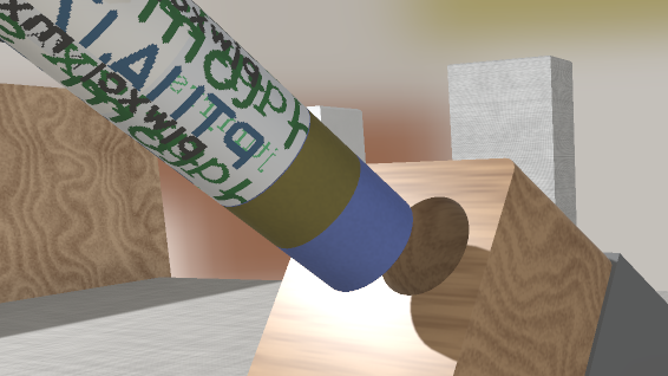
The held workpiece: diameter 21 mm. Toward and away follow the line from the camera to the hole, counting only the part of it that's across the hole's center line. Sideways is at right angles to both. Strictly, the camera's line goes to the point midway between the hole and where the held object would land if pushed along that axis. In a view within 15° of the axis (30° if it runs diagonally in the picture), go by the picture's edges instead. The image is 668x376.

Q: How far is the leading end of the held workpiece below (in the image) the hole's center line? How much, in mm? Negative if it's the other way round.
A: 5.9
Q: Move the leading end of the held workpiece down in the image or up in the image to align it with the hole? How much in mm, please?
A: Up, 5.9 mm
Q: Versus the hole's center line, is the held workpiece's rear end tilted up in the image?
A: Yes
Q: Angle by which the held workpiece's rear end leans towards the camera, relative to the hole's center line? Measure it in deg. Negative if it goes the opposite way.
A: -8
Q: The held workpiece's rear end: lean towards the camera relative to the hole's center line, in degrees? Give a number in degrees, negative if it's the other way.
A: -8
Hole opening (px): (423, 245)
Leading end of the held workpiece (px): (369, 244)
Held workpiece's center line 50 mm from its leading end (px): (137, 49)
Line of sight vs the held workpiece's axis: 58°
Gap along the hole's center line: 12.2 mm
